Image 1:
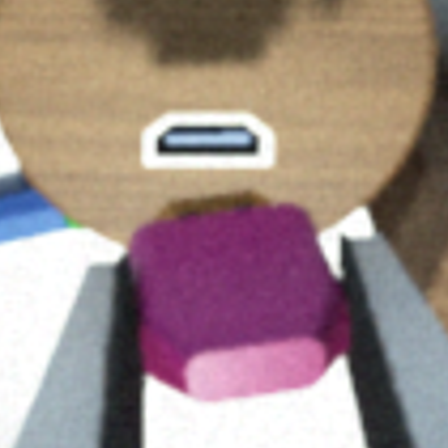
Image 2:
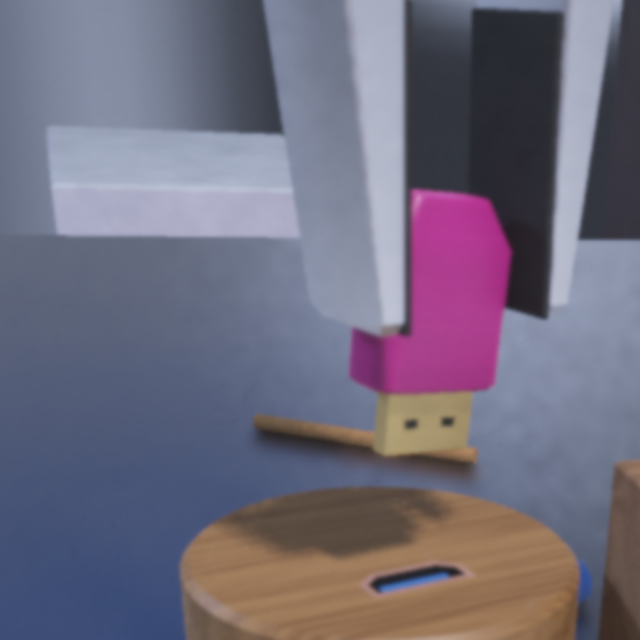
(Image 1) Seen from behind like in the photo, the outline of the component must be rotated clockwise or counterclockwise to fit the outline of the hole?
clockwise
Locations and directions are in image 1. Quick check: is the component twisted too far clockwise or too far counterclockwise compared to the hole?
counterclockwise
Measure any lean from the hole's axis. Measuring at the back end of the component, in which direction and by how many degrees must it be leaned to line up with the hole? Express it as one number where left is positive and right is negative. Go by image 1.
+5°
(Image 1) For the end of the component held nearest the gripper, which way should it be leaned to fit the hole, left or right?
left
